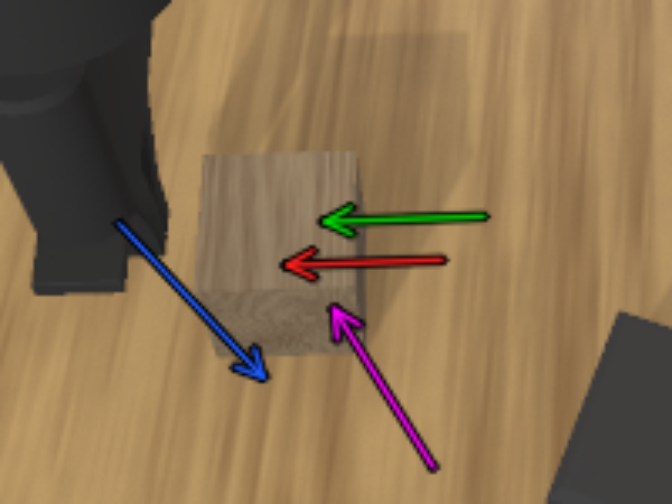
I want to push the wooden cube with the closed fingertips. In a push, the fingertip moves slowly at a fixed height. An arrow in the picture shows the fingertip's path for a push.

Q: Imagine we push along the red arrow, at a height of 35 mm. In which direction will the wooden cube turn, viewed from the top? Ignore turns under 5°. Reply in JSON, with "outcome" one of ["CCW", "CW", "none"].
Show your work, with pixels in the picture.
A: The push goes from (442, 260) to (286, 265).
In the picture, it goes mostly left.
The center of mass is at (285, 255). Projected to the push's height, it's at (280, 234).
The push's line passes below the center of mass.
Pushing left, below the center of mass, turns it clockwise.
Answer: {"outcome": "CW"}
